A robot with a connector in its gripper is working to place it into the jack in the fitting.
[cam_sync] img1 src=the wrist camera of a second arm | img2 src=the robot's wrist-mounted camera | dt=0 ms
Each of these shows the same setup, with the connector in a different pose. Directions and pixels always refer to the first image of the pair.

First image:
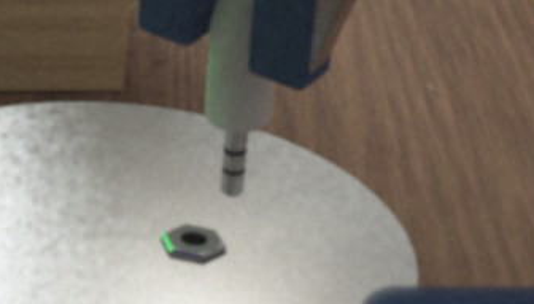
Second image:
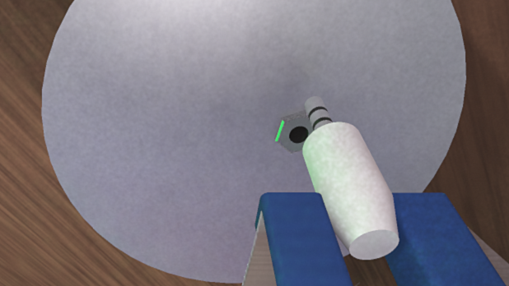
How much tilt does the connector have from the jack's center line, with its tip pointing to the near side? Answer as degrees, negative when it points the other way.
-7
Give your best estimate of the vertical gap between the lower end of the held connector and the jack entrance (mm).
4.4 mm

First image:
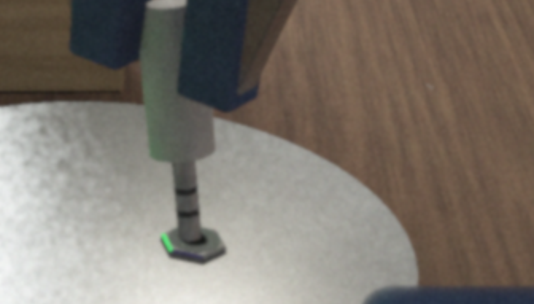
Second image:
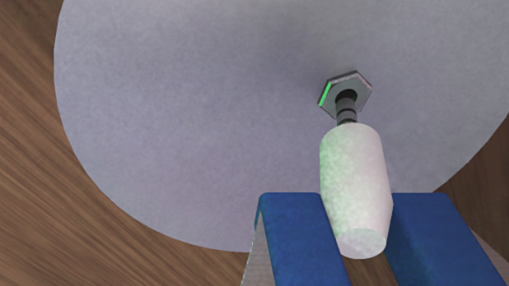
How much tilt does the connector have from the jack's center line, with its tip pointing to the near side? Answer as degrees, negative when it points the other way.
7
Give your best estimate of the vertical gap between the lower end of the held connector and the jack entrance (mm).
0.4 mm
